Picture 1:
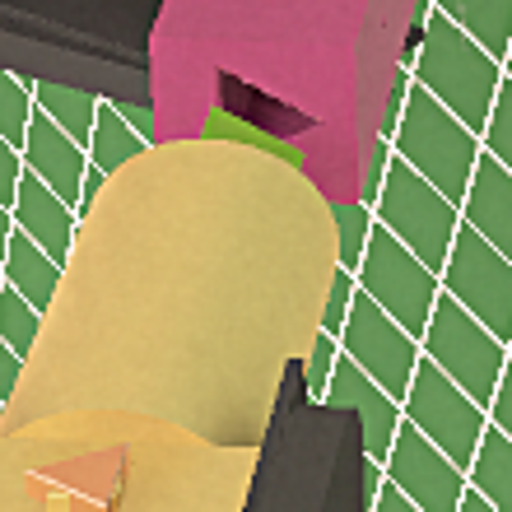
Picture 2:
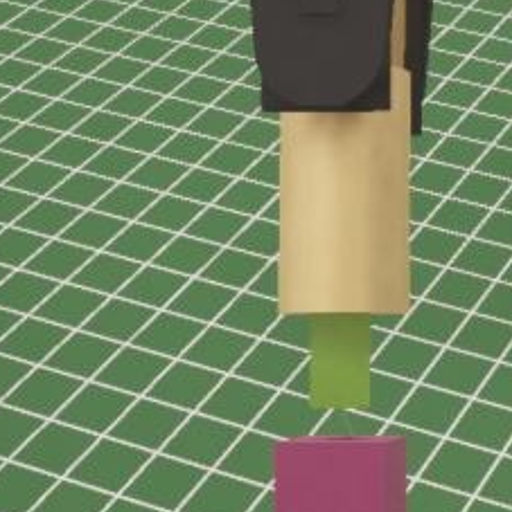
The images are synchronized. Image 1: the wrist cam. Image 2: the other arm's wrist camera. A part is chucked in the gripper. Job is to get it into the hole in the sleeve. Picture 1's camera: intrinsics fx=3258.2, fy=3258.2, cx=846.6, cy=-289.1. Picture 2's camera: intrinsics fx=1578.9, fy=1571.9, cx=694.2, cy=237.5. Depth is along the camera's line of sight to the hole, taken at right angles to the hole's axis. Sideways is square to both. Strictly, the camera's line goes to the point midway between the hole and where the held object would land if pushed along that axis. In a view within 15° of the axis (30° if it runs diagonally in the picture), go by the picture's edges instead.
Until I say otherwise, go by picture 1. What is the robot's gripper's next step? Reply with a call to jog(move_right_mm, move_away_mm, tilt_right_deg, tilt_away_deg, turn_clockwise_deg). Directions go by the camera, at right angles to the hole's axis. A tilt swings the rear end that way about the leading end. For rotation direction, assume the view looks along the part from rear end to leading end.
jog(0.0, 0.0, 0, 0, 0)
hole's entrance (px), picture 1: (255, 121)
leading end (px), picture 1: (245, 149)
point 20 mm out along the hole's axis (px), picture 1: (180, 333)
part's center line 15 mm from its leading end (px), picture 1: (189, 309)
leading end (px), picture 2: (343, 407)
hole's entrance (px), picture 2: (343, 438)
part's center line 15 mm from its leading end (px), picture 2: (344, 247)
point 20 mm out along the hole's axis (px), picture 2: (345, 224)
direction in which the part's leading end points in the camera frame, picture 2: [0.01, 1.00, -0.07]
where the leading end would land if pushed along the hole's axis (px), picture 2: (343, 438)
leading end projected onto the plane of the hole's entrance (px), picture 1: (255, 121)
